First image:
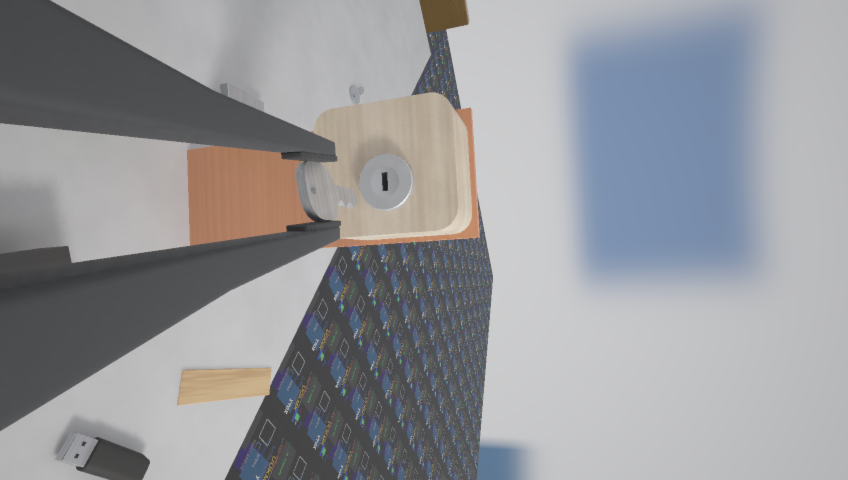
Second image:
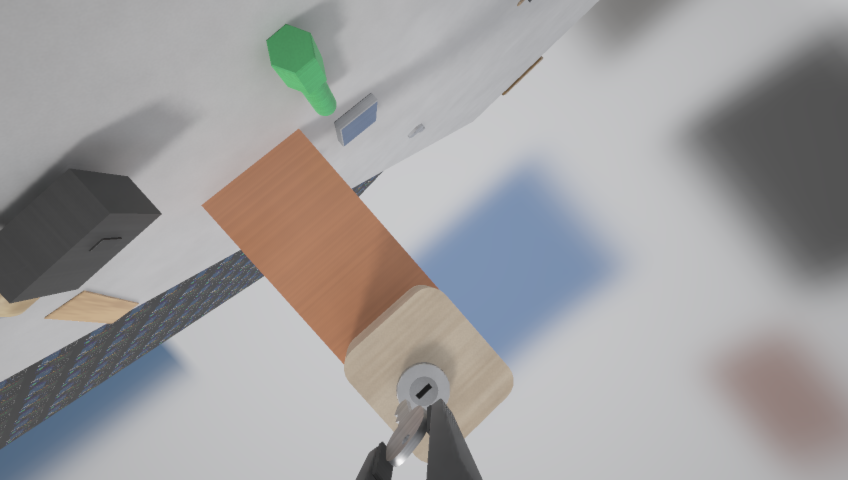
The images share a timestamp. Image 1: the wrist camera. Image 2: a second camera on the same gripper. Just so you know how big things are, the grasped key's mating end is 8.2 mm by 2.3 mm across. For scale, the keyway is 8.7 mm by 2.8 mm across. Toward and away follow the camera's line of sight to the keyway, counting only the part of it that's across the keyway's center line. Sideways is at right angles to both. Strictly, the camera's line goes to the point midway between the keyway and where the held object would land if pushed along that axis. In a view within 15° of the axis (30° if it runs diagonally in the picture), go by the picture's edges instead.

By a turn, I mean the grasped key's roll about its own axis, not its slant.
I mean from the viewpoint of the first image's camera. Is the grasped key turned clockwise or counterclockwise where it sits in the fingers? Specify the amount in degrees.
counterclockwise, 12°
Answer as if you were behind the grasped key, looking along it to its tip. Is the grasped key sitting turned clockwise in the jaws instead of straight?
no
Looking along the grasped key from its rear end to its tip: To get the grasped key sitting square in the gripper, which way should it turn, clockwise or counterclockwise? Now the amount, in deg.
clockwise, 12°
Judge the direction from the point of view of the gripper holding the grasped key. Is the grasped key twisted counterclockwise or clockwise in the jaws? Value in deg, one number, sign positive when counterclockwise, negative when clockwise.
12
